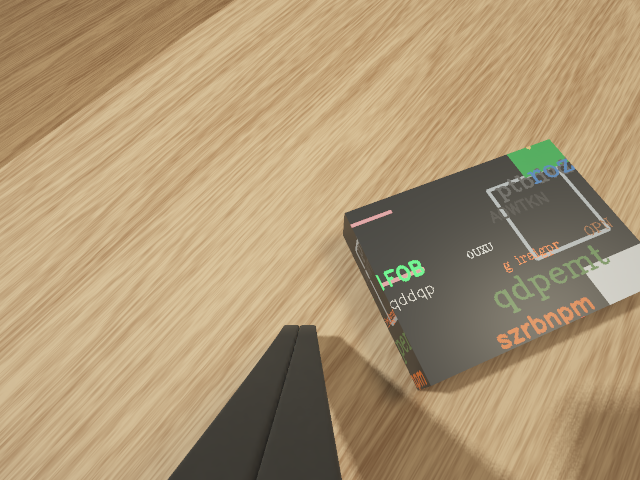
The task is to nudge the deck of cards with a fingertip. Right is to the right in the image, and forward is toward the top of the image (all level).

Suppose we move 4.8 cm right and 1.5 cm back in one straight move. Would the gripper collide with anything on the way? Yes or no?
Yes
